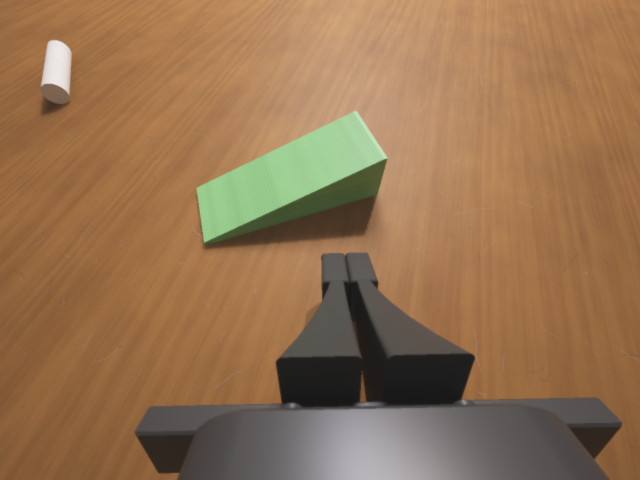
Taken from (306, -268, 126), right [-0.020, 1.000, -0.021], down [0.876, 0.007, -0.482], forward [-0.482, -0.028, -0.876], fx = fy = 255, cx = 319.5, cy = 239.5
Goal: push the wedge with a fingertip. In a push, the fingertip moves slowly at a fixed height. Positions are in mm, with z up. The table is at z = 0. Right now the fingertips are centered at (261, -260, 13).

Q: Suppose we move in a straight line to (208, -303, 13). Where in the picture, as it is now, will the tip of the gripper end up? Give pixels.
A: (267, 185)

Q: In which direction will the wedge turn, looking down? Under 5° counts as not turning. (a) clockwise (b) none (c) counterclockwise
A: a
